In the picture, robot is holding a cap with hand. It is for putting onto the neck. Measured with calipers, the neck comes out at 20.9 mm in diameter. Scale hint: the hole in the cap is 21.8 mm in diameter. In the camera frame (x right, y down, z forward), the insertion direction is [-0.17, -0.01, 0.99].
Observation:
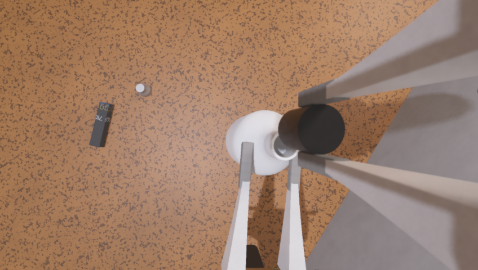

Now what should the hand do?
Move the cap 10.6 mm down in the image and 0.9 mm away from the camera. Then guide it straight on.
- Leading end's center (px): (297, 129)
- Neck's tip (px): (285, 145)
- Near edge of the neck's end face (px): (271, 144)
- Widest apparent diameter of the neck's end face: 29 px
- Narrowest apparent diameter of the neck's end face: 28 px
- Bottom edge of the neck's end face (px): (285, 160)
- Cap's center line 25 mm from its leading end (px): (317, 129)
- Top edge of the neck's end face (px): (286, 130)
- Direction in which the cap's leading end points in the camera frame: [-0.16, -0.03, 0.99]
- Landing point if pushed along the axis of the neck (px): (285, 129)
